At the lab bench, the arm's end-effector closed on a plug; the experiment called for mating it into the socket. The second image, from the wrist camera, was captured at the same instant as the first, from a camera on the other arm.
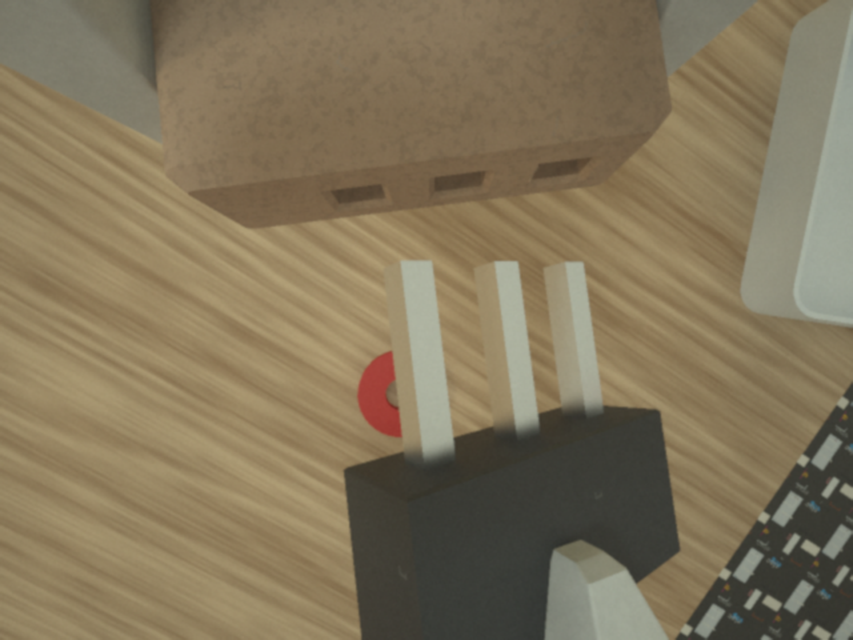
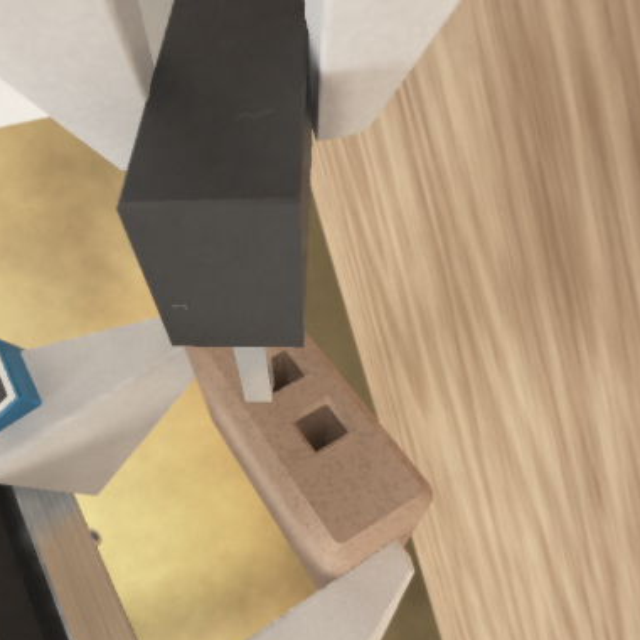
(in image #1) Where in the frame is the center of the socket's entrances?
(460, 185)
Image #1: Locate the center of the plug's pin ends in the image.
(495, 264)
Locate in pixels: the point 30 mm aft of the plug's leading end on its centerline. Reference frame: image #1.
(529, 527)
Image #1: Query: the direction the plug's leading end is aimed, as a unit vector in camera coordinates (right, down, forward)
[-0.12, -0.99, 0.05]
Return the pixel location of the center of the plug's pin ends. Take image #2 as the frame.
(265, 318)
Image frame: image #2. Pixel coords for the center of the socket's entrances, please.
(279, 368)
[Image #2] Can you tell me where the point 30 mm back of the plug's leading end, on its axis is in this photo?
(241, 130)
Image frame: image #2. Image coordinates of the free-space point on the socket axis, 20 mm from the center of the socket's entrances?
(270, 285)
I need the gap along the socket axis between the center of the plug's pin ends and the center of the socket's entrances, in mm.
9.7 mm
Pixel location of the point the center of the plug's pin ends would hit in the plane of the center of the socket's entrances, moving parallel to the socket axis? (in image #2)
(270, 355)
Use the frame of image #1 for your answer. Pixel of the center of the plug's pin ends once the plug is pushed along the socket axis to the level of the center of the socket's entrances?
(485, 183)
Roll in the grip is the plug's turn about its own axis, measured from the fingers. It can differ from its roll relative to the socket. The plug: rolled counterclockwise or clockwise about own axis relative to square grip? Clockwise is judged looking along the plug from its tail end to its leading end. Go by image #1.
clockwise
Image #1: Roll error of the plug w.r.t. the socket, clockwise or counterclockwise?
clockwise
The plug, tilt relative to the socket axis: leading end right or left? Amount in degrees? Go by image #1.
0.0 degrees
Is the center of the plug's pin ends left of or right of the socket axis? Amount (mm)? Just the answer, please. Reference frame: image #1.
right, 2.9 mm
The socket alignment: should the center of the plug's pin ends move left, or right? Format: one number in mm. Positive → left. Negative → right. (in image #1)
2.9
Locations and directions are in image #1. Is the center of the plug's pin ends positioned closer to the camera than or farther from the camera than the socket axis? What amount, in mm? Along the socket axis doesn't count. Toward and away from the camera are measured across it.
farther, 0.5 mm
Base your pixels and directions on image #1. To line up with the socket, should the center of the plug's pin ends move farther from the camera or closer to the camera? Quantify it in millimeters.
closer, 0.5 mm
